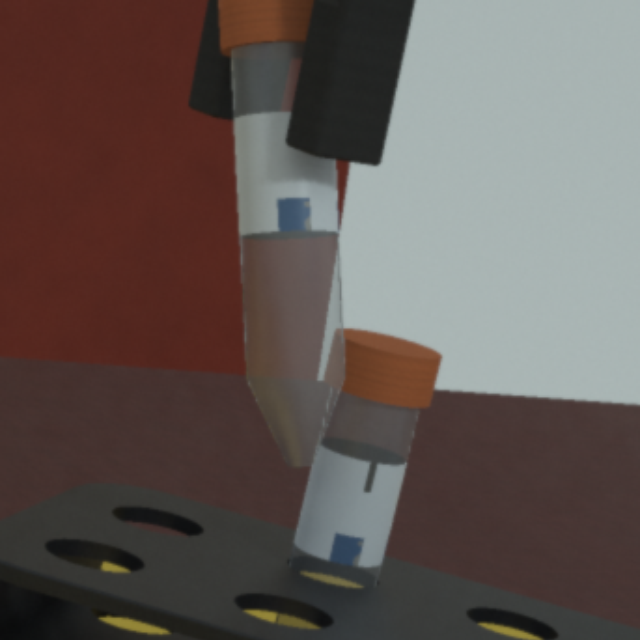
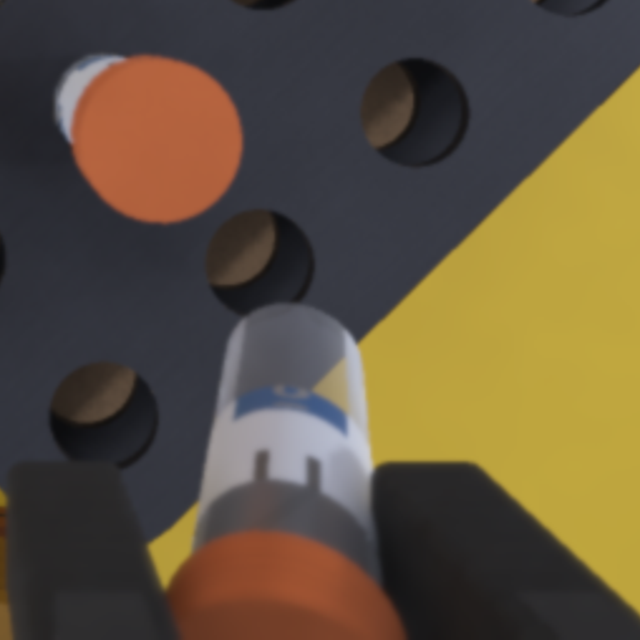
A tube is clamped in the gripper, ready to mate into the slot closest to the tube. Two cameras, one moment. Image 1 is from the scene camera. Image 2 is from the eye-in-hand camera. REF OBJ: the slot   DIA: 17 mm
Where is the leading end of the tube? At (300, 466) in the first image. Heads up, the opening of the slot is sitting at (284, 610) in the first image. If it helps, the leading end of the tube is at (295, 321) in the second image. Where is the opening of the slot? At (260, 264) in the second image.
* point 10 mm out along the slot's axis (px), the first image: (297, 553)
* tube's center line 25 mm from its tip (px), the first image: (293, 314)
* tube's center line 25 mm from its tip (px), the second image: (291, 405)
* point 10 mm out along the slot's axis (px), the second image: (278, 279)
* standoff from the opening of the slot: 24 mm
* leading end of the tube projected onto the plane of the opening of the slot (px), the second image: (247, 278)
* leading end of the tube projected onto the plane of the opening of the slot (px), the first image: (267, 606)
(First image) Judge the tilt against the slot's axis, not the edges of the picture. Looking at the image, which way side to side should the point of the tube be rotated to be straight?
Left
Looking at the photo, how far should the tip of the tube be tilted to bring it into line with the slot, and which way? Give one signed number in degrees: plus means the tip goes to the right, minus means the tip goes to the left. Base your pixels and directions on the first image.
-16°
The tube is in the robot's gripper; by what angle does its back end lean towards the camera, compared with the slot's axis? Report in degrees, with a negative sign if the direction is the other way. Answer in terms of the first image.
-11
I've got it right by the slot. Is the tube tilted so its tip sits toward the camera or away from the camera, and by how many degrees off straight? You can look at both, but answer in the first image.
Tip toward the camera, 11°
